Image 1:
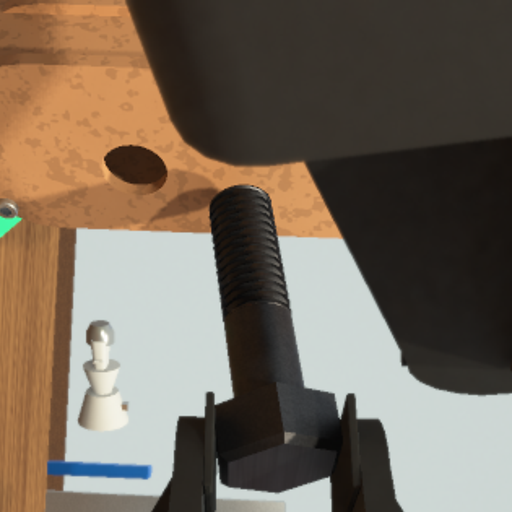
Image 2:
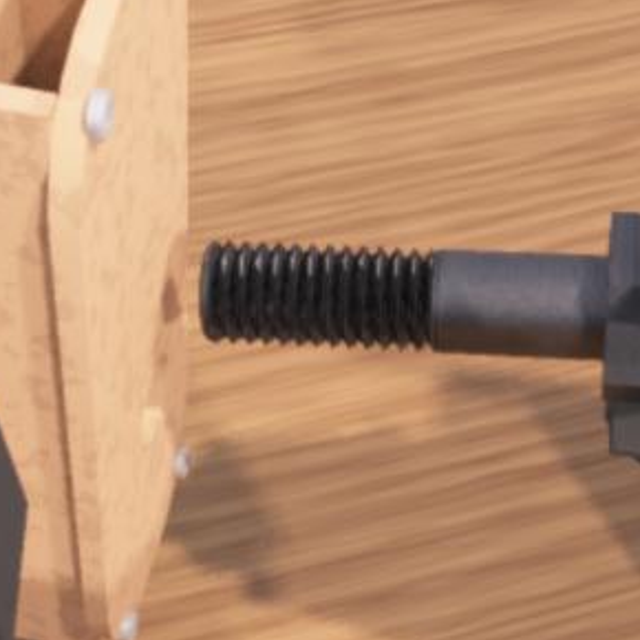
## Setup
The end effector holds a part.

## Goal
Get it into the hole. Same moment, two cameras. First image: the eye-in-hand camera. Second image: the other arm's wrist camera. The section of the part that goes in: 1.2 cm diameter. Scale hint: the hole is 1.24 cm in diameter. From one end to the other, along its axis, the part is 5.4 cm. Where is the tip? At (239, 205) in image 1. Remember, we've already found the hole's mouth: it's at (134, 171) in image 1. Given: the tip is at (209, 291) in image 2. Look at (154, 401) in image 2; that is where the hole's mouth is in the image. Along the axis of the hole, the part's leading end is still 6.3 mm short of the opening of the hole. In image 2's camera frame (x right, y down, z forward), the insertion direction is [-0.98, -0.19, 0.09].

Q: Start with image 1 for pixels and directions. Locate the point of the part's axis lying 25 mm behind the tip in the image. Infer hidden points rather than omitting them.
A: (256, 315)

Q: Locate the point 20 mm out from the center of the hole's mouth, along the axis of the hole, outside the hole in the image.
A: (122, 250)

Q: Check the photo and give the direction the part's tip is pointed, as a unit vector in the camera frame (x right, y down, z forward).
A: [-0.11, -0.87, 0.49]

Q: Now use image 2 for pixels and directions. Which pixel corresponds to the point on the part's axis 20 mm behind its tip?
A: (383, 298)

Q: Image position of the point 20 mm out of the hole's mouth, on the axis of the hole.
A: (312, 432)

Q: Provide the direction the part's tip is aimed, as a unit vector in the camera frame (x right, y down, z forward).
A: [-0.98, -0.05, 0.18]

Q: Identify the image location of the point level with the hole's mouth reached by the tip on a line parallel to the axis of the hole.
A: (155, 280)

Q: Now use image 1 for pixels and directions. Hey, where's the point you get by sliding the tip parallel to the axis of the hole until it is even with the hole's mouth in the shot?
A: (240, 181)

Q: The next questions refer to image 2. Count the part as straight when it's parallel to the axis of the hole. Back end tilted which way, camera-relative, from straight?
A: Toward the camera.

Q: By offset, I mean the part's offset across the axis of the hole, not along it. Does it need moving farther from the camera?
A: Yes.

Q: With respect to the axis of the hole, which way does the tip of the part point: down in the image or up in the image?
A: down

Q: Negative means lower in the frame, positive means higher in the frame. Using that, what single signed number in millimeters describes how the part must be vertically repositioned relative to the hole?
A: -14.1 mm

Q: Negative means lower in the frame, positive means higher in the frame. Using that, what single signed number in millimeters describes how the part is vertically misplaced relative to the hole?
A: +14.1 mm

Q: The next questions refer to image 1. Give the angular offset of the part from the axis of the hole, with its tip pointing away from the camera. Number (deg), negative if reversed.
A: -2

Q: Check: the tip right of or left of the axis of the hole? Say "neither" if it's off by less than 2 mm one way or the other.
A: right

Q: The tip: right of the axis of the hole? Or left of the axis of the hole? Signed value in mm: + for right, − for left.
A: 20.2
